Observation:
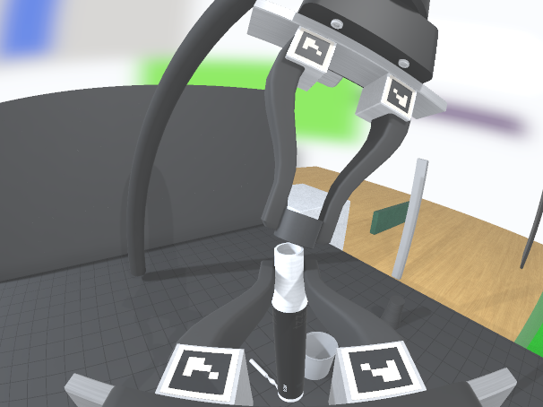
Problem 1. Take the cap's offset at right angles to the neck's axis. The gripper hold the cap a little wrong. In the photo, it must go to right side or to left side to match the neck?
Left side

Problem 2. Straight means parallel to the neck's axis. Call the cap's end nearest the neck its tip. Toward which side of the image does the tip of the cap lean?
Left

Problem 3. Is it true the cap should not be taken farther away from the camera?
No

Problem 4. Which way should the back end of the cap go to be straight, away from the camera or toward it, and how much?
Toward the camera, 19.5 degrees.

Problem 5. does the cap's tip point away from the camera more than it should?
no
